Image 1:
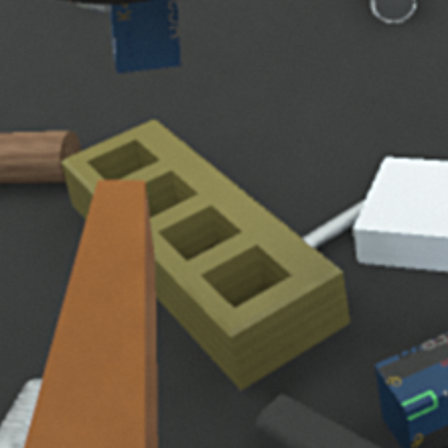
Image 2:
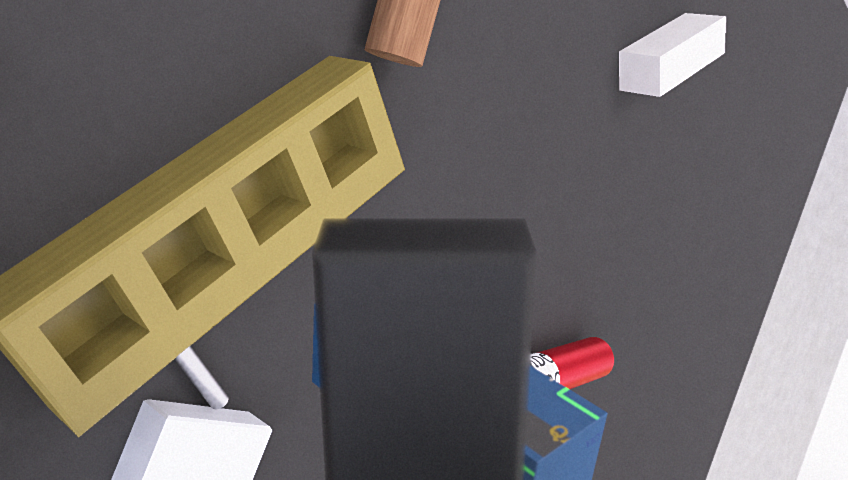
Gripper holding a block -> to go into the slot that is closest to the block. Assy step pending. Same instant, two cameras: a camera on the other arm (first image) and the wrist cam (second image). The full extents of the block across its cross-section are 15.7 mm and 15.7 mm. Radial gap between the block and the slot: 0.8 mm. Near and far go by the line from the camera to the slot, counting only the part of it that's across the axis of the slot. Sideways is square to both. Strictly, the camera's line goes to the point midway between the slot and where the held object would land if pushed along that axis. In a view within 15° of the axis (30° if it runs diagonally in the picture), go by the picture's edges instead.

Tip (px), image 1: (146, 55)
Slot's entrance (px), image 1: (199, 232)
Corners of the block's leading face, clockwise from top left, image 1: (112, 45), (173, 38), (181, 66), (116, 74)
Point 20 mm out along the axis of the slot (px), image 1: (187, 170)
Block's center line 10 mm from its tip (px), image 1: (143, 19)
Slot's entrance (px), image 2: (191, 258)
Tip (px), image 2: (348, 328)
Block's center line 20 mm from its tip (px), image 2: (428, 384)
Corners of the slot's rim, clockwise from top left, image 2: (141, 252), (205, 206), (235, 264), (177, 310)
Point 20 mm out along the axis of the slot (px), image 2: (241, 285)
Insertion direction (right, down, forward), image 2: [-0.72, -0.26, 0.65]
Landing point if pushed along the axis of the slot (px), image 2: (181, 242)
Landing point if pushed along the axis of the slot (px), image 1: (184, 240)

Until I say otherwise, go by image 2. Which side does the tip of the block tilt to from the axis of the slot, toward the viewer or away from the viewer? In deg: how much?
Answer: 3° toward

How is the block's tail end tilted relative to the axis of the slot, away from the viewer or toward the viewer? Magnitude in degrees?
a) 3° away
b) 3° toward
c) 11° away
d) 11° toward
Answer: a

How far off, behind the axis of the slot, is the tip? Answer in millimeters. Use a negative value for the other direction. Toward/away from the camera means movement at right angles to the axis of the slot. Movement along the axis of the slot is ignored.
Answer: -4.2

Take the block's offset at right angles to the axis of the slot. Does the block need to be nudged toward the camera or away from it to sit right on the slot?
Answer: Away from it

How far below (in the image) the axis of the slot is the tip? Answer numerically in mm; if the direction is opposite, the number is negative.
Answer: -2.2

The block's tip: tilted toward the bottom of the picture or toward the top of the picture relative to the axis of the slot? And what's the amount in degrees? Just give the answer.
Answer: 6° up

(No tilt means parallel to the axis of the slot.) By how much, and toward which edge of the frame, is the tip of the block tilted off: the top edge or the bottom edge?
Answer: 6° toward the top edge

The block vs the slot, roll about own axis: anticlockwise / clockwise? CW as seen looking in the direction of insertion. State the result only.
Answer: Clockwise

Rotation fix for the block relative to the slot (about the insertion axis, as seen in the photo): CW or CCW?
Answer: CCW

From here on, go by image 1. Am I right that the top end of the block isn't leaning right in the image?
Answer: No

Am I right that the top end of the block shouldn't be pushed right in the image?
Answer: Yes
